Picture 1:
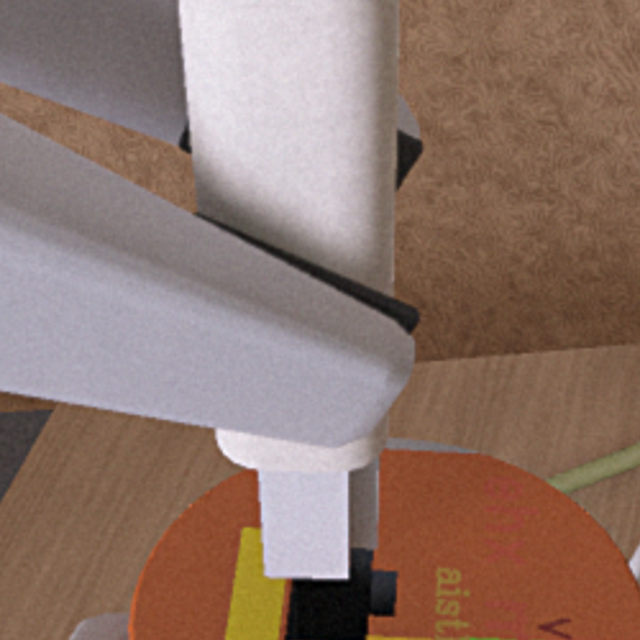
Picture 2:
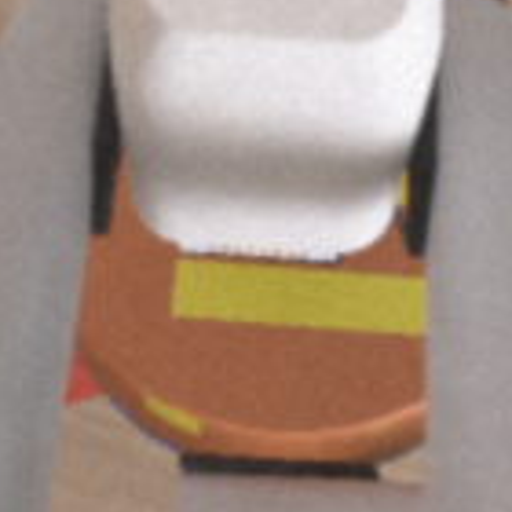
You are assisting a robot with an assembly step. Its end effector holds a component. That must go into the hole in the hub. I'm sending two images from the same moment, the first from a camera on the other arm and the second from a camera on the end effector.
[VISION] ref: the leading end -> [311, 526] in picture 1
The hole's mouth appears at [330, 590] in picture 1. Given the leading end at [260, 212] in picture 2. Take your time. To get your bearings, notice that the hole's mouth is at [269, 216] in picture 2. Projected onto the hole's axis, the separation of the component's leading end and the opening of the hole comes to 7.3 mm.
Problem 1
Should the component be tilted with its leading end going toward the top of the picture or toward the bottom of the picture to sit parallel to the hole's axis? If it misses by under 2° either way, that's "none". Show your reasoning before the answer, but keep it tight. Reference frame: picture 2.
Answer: Leading end at [260, 212]
30 mm back along its center line: [269, 96]
If it were straight, that would be at [259, 86]
The difference has a component of 8.9 px toward the bottom of the picture
At about 15.17 px/mm, that's 8.9 / 15.17 = 0.6 mm
Its rear end leans asin(0.6 / 30) = 1° that way, so its leading end points toward the top of the picture
So: none
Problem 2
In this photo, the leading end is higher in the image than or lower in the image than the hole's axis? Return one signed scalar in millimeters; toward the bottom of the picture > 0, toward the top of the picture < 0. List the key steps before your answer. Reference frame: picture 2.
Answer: Leading end at [260, 212], hole at [269, 216]
Gap along the axis ≈ 7.3 mm
Pushed straight in, it lands at [261, 237]
Its miss has a component of 21.0 px toward the bottom of the picture
Scale that way ≈ 12.59 px/mm
Offset = 21.0 / 12.59 = 1.7 mm
So: 1.7
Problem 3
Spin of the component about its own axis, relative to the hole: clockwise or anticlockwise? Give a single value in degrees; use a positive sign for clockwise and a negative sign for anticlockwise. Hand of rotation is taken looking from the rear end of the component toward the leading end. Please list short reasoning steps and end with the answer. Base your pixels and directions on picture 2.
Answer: Across its leading end, its midline runs from [184, 207] to [337, 217]
Matched to the hole, that would run from [184, 206] to [337, 219]
So it's rolled about 1° anticlockwise
So: -1
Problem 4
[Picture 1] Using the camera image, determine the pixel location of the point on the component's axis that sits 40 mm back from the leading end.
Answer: [299, 103]
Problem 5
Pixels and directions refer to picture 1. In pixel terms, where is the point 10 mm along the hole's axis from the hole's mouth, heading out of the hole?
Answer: [331, 508]
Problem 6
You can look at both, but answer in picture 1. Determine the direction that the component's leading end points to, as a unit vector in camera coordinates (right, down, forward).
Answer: [-0.03, 0.72, 0.69]
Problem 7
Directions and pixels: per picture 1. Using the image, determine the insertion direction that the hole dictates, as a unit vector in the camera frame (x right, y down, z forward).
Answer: [-0.05, 0.73, 0.68]
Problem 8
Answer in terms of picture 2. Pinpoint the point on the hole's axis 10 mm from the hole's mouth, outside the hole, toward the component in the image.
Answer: [269, 181]
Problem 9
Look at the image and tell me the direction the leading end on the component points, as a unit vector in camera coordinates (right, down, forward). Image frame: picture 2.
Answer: [-0.07, 0.45, 0.89]
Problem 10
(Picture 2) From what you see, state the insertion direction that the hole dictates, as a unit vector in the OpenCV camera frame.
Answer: [-0.04, 0.47, 0.88]
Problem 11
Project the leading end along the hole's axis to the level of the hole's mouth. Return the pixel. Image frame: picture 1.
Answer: [311, 585]
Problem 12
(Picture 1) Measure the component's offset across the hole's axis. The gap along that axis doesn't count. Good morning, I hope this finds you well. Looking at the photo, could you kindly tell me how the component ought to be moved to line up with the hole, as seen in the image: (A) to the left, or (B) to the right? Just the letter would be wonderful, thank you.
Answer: B
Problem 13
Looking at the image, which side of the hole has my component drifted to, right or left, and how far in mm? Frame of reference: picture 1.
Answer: Left, 1.7 mm
